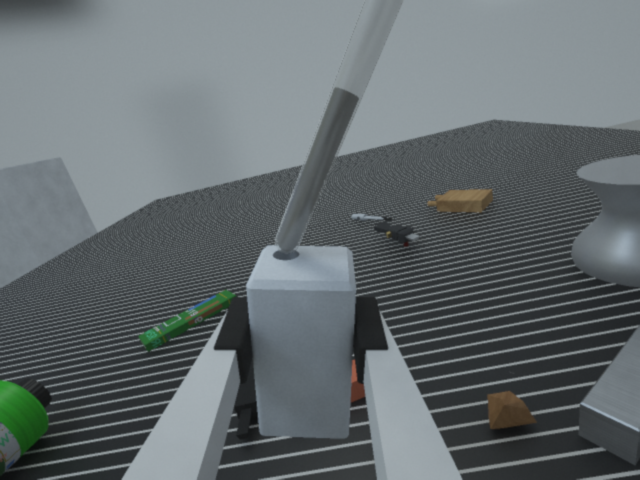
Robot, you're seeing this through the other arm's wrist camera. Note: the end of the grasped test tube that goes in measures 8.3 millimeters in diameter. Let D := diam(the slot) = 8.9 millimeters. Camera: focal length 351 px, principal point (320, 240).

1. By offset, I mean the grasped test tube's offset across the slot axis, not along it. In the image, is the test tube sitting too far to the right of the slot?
No

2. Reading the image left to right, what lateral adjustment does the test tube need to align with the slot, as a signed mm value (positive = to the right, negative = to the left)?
+0.7 mm

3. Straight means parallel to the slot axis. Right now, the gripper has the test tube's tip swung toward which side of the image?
Left

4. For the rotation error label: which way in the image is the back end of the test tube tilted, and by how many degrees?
Right, 20°

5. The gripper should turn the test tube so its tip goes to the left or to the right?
So the tip goes to the right.

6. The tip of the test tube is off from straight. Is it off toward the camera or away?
away

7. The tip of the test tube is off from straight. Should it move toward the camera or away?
toward

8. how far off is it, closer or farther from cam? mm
farther, 1.8 mm

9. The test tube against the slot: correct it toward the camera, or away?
toward the camera
